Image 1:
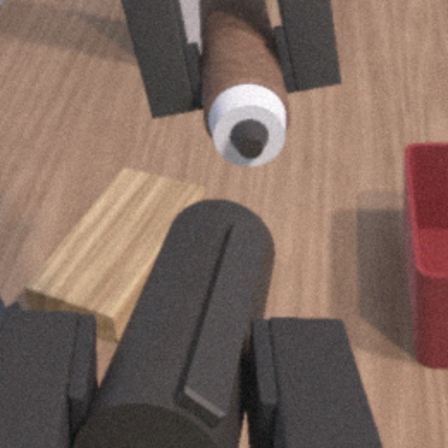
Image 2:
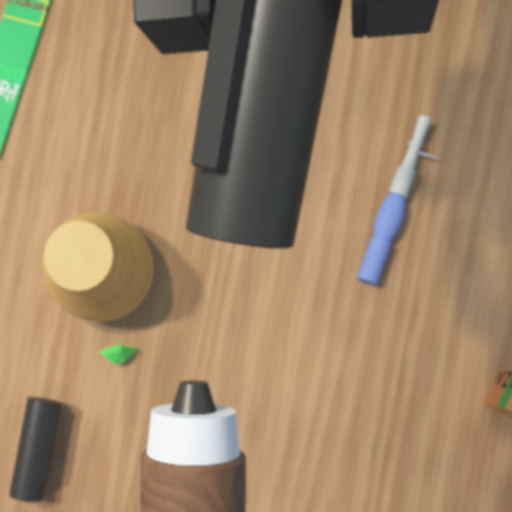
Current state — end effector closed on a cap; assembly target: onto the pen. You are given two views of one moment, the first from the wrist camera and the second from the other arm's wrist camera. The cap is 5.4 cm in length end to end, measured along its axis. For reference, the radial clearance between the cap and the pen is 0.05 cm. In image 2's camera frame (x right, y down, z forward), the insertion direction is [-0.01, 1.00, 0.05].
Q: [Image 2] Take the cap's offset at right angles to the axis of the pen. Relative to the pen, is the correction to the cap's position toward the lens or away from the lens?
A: Toward the lens
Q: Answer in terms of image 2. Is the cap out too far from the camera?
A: Yes
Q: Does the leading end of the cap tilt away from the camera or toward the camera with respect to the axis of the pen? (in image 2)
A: away
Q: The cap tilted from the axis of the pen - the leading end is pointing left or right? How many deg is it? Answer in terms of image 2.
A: left, 9°
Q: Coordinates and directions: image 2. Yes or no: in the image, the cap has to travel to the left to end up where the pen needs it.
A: Yes
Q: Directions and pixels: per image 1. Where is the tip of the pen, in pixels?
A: [251, 149]
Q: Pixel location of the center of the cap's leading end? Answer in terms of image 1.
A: [220, 248]
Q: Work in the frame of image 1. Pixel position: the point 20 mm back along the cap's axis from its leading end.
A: [200, 312]
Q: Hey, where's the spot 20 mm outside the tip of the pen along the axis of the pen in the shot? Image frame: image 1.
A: [258, 209]
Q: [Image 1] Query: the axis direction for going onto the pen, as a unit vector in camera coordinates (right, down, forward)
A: [0.04, -0.41, 0.91]
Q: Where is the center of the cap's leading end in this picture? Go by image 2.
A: [239, 237]
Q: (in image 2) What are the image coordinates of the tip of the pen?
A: [193, 382]
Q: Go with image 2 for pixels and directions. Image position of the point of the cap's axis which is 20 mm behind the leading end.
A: [260, 118]
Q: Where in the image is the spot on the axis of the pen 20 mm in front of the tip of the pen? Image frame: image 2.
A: [194, 264]
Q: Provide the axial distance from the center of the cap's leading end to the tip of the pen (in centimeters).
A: 2.46 cm
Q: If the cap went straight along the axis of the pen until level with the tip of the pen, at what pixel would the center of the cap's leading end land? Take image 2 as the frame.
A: [237, 379]
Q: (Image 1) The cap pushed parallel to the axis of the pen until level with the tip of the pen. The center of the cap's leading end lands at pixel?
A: [215, 169]
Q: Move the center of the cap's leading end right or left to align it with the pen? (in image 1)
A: right
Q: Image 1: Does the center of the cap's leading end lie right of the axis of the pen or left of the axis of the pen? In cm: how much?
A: left, 0.72 cm
